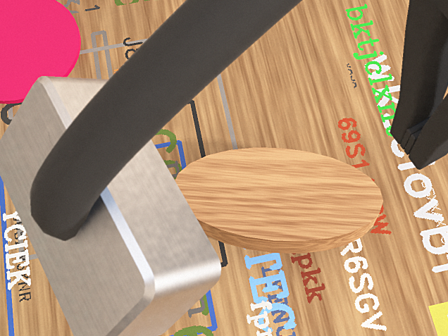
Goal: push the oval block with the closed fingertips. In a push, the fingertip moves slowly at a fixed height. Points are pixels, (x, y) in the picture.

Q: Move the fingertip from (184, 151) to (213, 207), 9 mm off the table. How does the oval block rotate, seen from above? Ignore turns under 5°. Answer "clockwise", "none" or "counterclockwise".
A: counterclockwise
